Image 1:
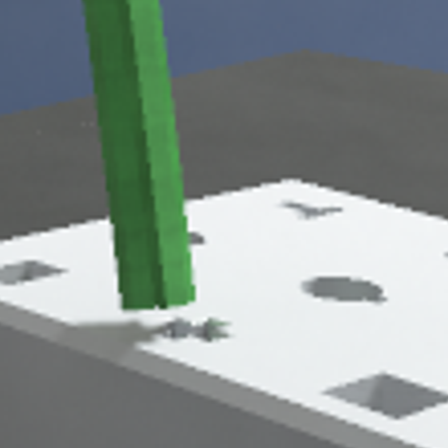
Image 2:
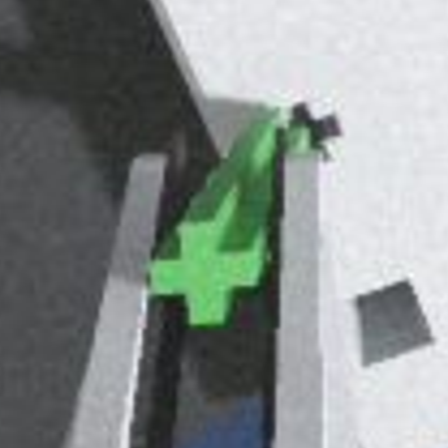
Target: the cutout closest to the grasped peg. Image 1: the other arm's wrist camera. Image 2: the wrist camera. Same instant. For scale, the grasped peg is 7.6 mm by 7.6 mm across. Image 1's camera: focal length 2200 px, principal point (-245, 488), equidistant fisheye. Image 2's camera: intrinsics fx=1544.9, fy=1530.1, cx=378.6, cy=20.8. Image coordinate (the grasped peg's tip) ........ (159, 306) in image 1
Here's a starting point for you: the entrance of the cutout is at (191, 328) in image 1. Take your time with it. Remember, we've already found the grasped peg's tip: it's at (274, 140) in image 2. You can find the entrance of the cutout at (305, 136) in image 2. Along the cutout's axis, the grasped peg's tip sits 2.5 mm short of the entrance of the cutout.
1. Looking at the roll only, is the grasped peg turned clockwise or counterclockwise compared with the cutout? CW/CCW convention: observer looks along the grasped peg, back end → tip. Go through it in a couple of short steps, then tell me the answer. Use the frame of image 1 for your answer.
Across its tip, its midline runs from (127, 311) to (190, 301)
Matched to the cutout, that would run from (132, 311) to (184, 301)
So it's rolled about 14° clockwise
=> clockwise
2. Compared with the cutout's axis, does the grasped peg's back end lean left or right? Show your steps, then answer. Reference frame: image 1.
Tip at (159, 306)
20 mm back along its center line: (135, 114)
If it were straight, that would be at (164, 116)
The difference has a component of 29.0 px left
At about 9.8 px/mm, that's 29.0 / 9.8 = 3.0 mm
Its back end leans asin(3.0 / 20) = 9° that way, so its tip points right
=> left
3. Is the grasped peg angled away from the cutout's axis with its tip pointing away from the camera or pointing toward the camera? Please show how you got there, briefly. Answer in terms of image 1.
If it were straight, the grasped peg would be seen about 73° from end-on
It's seen about 86° from end-on
Its back end leans 86 - 73 = 13° away from the camera, so its tip points toward the camera
=> toward
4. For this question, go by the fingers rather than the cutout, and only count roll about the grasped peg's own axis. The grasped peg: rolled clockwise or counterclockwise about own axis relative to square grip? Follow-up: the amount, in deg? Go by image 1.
counterclockwise, 4°
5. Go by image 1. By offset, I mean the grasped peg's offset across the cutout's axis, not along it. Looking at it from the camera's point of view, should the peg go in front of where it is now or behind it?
behind
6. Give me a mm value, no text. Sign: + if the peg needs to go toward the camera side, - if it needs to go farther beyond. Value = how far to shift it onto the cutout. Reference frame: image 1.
-0.9
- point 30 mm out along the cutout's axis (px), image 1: (199, 43)
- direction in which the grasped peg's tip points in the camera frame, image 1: [0.13, 0.98, 0.13]
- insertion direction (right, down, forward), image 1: [0.03, 0.93, 0.37]
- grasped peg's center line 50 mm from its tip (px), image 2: (224, 232)
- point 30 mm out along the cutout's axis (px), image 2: (299, 257)
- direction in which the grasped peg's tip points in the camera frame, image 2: [0.02, -0.08, 1.00]
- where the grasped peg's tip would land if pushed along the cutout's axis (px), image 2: (275, 131)
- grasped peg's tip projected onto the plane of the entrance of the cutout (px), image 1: (158, 329)
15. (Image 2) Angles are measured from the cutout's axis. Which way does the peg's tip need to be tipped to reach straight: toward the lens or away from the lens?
Toward the lens, by 15°.
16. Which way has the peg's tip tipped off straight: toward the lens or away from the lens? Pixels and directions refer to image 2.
Away from the lens, by 15°.
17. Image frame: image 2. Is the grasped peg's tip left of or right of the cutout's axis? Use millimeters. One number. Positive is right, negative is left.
-3.5
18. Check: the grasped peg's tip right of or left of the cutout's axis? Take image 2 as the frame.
left
